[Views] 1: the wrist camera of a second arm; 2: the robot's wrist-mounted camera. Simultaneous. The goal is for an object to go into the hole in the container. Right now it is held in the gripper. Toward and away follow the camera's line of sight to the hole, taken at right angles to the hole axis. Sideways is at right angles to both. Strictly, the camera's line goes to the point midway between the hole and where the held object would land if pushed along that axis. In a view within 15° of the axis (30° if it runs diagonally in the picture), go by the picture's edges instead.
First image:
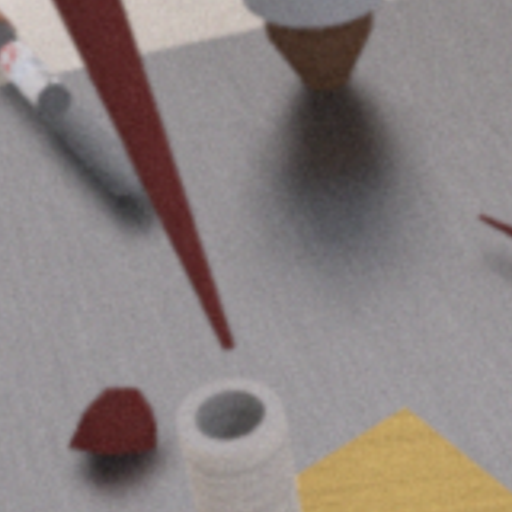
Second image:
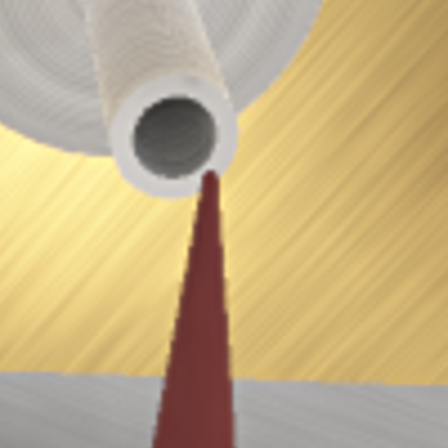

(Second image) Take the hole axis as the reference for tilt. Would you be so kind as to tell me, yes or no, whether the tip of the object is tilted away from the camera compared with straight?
No
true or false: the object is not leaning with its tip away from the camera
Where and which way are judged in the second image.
true
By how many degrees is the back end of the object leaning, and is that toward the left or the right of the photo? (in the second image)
9°, toward the left.
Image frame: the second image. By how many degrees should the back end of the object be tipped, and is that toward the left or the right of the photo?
9°, toward the right.
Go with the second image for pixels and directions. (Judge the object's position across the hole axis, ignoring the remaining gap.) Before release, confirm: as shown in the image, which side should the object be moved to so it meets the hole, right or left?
Left
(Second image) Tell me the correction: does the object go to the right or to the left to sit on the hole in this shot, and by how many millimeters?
To the left, 2.0 millimeters
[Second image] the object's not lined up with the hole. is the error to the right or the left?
to the right
